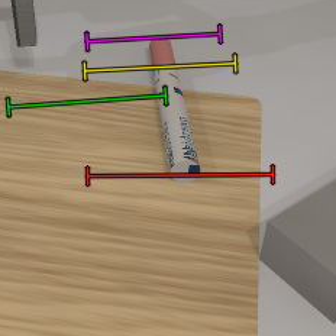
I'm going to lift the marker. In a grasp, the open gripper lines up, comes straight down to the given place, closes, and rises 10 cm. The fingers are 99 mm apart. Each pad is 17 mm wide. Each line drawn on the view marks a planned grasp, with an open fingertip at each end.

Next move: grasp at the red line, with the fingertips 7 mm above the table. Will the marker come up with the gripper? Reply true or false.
true
